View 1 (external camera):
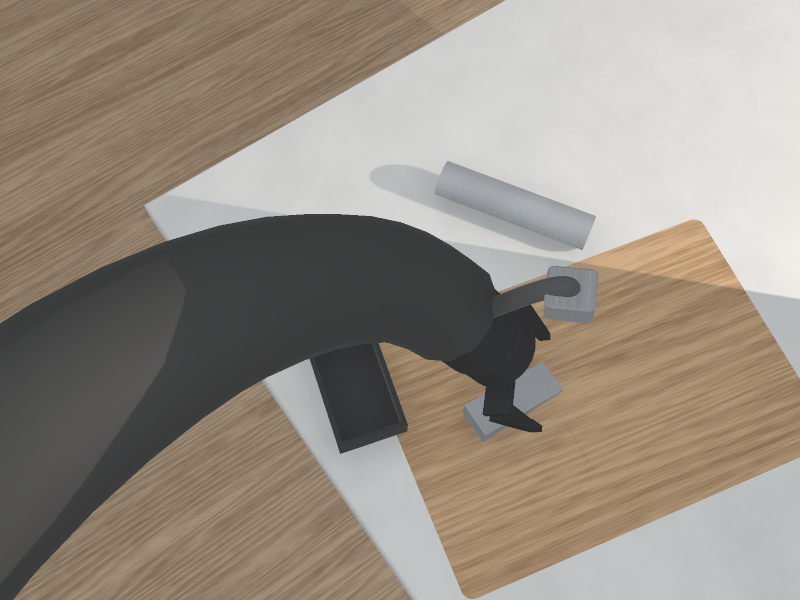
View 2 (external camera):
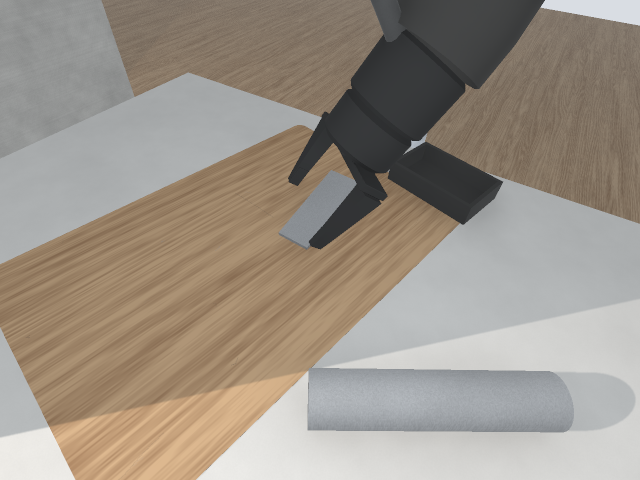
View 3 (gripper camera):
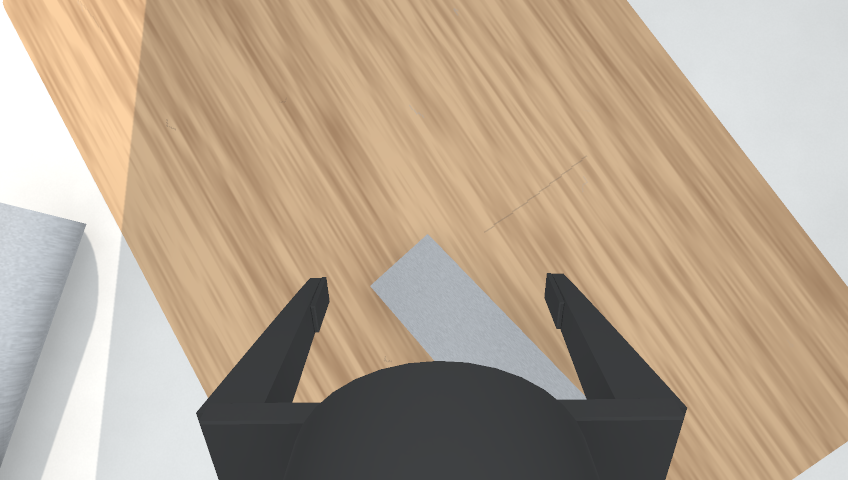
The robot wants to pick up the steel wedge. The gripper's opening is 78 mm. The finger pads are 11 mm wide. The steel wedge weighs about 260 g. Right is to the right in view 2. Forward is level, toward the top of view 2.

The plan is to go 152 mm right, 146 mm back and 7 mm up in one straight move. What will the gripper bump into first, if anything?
The steel rod
